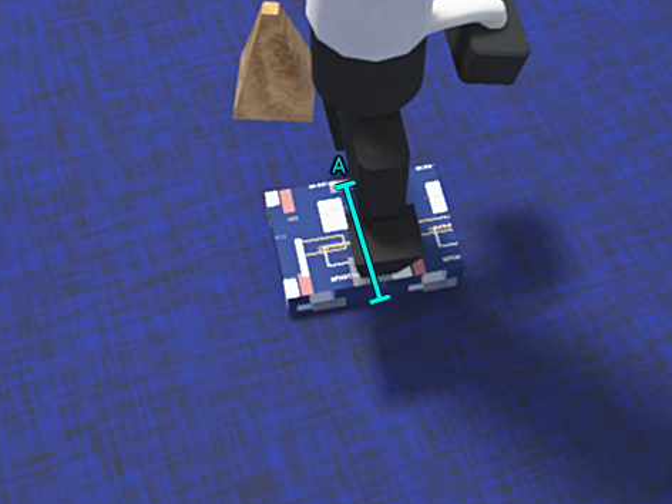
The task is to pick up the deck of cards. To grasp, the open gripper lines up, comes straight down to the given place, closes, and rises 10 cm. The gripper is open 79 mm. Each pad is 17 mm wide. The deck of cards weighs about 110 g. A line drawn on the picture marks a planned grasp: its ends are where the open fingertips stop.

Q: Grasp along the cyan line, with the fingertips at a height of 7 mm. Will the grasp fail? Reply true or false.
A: false
